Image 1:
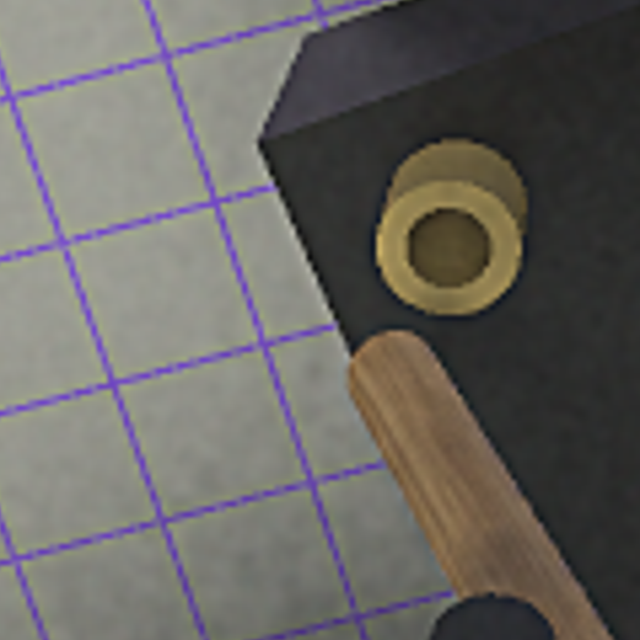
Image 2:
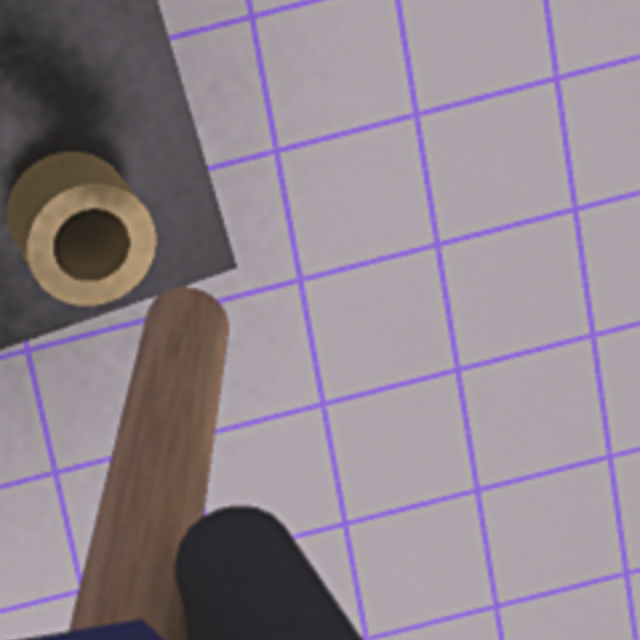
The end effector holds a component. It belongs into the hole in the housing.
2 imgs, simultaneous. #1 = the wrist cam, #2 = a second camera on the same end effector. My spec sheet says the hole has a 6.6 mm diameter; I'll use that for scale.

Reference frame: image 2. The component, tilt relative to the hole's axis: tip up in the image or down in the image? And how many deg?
1 deg down
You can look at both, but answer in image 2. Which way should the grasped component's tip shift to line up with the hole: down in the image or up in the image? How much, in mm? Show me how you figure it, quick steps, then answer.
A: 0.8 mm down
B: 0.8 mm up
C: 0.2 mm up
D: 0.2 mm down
Tip at (186, 325), hole at (91, 245)
Gap along the axis ≈ 19.7 mm
Pushed straight in, it lands at (120, 235)
Its miss has a component of 9.2 px up in the image
Scale that way ≈ 11.28 px/mm
Offset = 9.2 / 11.28 = 0.8 mm
Answer: A
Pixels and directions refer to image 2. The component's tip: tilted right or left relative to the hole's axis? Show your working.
Tip at (186, 325)
30 mm back along its center line: (154, 497)
If it were straight, that would be at (326, 515)
The difference has a component of 164.0 px left
At about 16.25 px/mm, that's 164.0 / 16.25 = 10.1 mm
Its back end leans asin(10.1 / 30) = 20° that way, so its tip points right
Answer: right
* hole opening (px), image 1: (448, 248)
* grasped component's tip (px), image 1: (390, 373)
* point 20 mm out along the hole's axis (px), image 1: (425, 363)
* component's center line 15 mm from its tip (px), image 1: (450, 475)
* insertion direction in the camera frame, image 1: [-0.01, -0.22, 0.98]
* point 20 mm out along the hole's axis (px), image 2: (155, 338)
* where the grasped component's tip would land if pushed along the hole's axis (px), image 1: (417, 259)
